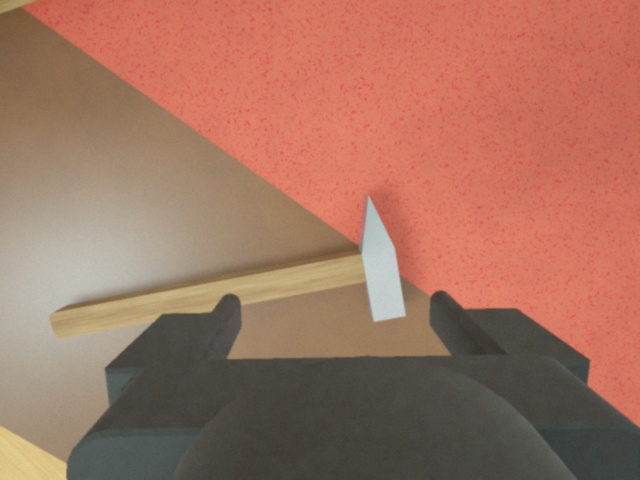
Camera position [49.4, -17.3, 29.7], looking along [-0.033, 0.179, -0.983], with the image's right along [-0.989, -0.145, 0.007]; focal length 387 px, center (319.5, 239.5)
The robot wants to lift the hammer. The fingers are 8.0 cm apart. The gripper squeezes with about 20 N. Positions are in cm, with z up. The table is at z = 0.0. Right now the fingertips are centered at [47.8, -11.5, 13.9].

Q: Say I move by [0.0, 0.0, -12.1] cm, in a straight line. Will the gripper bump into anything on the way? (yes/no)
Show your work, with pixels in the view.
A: Path of the gripper's tip: [335, 310] to [327, 251]
Height above the table: 13.9 cm to 1.8 cm
After 11.6 cm, a finger hits the hammer at [389, 261].
Answer: yes

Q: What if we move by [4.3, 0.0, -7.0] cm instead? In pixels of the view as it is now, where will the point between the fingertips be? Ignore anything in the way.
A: [259, 259]

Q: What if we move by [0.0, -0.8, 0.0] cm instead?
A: [338, 292]

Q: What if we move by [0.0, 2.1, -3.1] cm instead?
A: [326, 327]

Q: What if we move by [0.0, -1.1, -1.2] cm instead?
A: [337, 279]

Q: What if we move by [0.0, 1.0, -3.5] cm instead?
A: [329, 304]

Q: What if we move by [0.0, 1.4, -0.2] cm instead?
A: [330, 338]

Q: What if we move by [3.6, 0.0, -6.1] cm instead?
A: [269, 264]
